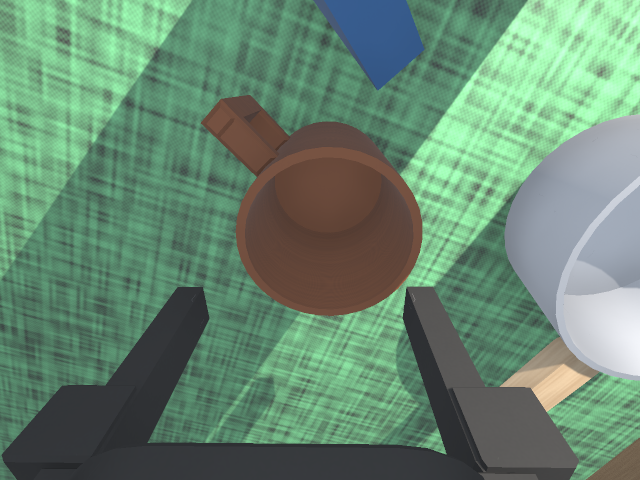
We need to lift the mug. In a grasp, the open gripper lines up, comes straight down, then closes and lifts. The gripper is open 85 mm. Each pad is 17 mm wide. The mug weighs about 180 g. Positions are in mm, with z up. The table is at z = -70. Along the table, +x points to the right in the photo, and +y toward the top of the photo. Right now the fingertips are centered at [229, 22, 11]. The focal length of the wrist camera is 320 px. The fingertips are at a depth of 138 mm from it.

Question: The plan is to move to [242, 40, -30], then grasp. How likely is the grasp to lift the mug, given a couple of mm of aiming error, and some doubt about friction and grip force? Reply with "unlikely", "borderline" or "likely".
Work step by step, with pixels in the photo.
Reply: Open fingertips: [253, 225] and [415, 223]
Their height above the table: 40 mm
Way in: clear.
The fingers overlap it by 43 mm from their tips.
Width at the pads: 70 mm
Once gripped, the pads press on it head-on.
Weight: about 180 g
Center of mass: [319, 193], 17 mm horizontally from the middle of where it's gripped
The pads can hold that.
Answer: likely

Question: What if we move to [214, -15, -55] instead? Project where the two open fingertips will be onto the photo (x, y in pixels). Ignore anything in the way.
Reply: [226, 285] and [352, 284]

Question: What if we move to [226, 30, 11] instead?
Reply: [198, 284] and [399, 283]

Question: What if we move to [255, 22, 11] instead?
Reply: [266, 301] and [464, 301]
